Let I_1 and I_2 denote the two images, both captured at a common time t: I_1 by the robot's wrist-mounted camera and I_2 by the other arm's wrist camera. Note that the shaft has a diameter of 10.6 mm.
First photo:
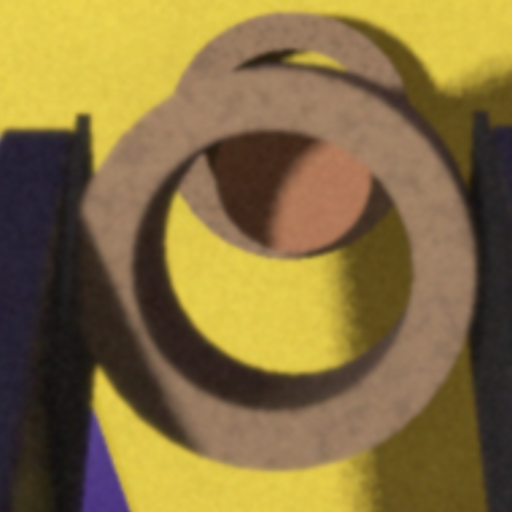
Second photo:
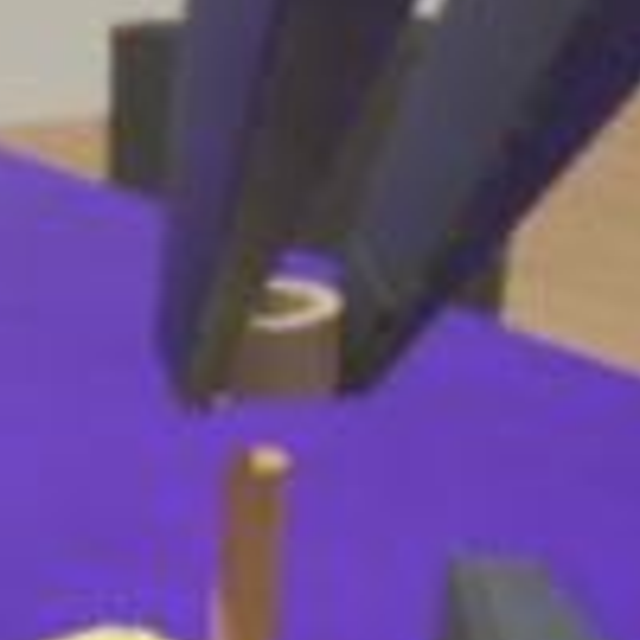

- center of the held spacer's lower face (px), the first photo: (293, 244)
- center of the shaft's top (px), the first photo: (292, 174)
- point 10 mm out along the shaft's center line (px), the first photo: (293, 185)
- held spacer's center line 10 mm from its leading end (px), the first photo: (276, 265)
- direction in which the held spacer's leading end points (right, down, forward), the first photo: [0.12, -0.04, 0.99]
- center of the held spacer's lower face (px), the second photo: (268, 379)
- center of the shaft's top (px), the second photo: (253, 458)
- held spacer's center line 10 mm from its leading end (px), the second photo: (266, 319)
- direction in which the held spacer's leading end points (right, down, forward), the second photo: [0.09, 0.91, 0.39]
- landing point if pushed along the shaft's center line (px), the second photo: (262, 464)
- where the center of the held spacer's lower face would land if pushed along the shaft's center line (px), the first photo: (292, 222)
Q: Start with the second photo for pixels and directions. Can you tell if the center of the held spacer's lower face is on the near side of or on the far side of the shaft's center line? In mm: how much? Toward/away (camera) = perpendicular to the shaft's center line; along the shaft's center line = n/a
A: 2.9 mm to the near side
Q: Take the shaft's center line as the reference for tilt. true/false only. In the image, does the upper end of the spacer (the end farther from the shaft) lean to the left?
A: true
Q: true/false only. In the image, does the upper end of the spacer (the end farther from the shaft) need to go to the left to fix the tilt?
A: false
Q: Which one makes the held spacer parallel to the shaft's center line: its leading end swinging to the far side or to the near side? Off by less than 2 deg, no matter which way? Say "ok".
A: near side
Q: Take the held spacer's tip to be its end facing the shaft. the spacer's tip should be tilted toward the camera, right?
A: yes
